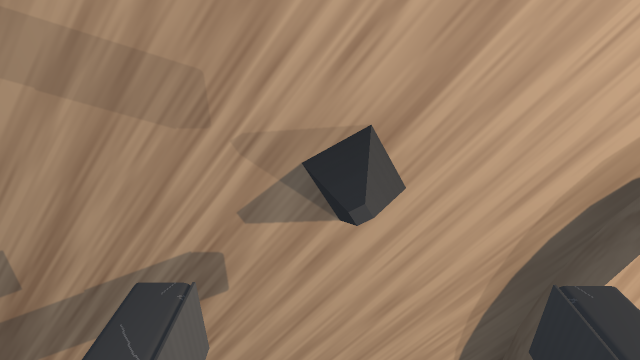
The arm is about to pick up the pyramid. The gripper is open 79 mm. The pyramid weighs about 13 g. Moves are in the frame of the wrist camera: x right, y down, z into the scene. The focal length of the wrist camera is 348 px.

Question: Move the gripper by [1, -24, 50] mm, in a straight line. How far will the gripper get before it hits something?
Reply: All the way

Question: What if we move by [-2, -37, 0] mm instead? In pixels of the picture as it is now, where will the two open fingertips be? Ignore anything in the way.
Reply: [196, 159] and [533, 159]

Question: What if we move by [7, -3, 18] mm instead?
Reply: [248, 281] and [524, 284]
